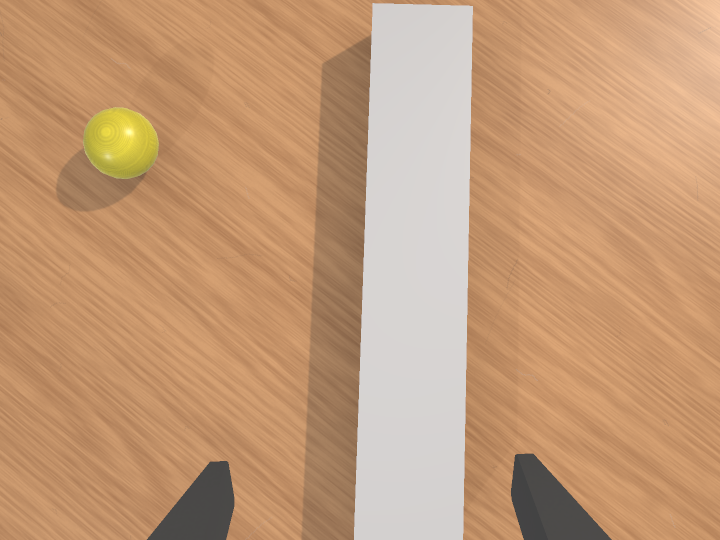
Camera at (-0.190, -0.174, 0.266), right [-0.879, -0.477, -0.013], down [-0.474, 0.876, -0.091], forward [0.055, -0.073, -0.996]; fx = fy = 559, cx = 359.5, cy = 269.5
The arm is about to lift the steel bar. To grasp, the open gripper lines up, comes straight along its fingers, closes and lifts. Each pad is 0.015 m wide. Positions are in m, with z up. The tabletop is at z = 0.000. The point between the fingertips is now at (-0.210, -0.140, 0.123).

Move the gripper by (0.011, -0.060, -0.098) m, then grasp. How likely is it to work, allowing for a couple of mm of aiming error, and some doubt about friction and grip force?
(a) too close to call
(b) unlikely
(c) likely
a

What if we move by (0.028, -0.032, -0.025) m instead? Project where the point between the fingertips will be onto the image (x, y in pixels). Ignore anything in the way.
(340, 310)

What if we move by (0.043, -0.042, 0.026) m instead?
(287, 229)

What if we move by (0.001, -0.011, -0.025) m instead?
(387, 417)

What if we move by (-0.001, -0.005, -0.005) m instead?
(384, 455)

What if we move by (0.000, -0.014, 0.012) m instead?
(402, 435)

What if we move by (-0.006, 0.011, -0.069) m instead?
(370, 460)
